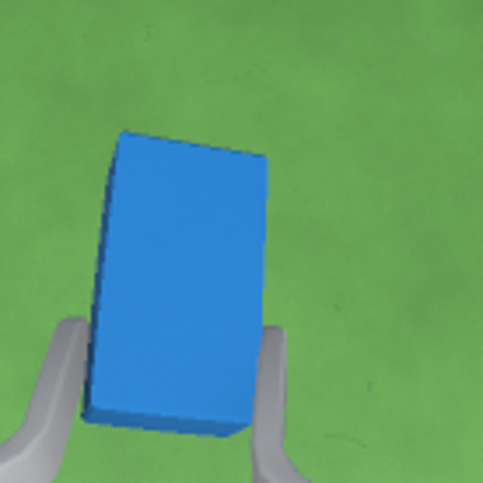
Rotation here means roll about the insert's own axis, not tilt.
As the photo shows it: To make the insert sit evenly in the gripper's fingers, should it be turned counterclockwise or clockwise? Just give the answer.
Counterclockwise
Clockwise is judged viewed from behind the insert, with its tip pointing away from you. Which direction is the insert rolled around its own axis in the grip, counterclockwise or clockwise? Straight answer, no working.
Clockwise
